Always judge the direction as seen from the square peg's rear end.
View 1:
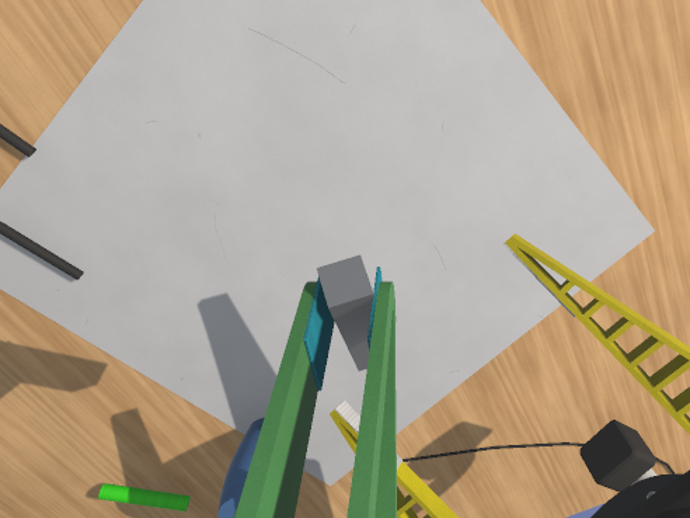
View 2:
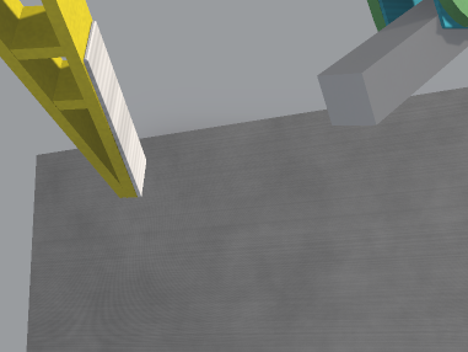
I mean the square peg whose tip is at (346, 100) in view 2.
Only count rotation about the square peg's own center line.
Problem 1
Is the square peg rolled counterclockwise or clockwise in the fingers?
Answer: counterclockwise
